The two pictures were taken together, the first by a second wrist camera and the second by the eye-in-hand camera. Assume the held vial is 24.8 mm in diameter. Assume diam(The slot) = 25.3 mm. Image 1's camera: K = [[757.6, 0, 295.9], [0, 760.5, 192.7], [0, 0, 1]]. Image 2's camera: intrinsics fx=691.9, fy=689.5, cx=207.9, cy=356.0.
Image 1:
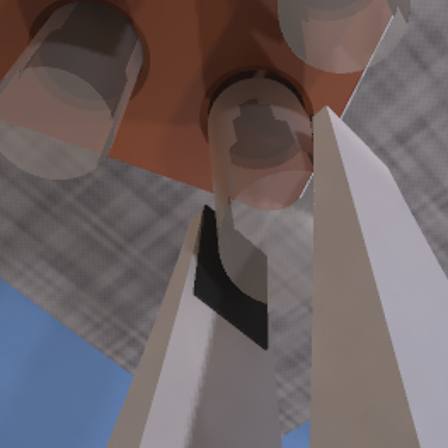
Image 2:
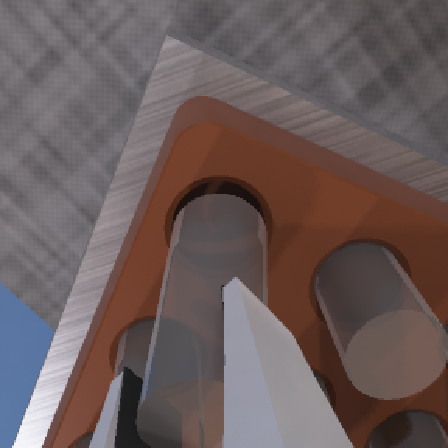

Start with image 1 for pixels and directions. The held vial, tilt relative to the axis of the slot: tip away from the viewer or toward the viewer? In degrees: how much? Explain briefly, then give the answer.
If it were straight, the held vial would be seen about 26° from end-on
It's seen about 17° from end-on
Its rear end leans 26 - 17 = 9° toward the viewer, so its tip points away from the viewer
Answer: away, 9°

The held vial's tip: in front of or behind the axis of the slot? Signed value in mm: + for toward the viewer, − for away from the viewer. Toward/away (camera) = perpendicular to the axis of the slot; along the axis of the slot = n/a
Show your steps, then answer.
Image 1: tip at [256, 125], slot at [256, 119]
Image 2: tip at [219, 234], slot at [218, 229]
Let g be the gap along the axis, d the offset away from image 1's camera, and s the offset to the right in image 1
s ≈ 0.0 mm
In image 1 it looks 1.6 mm out along the axis: 0.43 g + 0.9 d = 1.6
In image 2 it looks 1.2 mm out along the axis: 0.35 g - 0.92 d - 0.17 s = 1.2
Solving: g = 3.6 mm, d = 0.1 mm
Answer: -0.1

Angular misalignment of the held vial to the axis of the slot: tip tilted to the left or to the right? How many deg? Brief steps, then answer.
Tip at [256, 125]
50 mm back along its center line: [279, 196]
If it were straight, that would be at [254, 237]
The difference has a component of 23.2 px to the right
At about 5.16 px/mm, that's 23.2 / 5.16 = 4.5 mm
Its rear end leans asin(4.5 / 50) = 5° that way, so its tip points to the left
Answer: left, 5°

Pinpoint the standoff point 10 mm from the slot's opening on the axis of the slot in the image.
[256, 136]

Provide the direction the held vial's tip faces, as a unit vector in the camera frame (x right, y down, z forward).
[-0.13, -0.35, 0.93]

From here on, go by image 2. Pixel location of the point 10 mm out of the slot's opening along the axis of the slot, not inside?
[220, 243]

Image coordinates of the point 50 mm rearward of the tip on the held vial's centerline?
[208, 357]

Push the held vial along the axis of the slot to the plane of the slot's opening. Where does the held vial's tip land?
[218, 229]

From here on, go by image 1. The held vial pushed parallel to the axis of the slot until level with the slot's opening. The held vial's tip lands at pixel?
[256, 119]
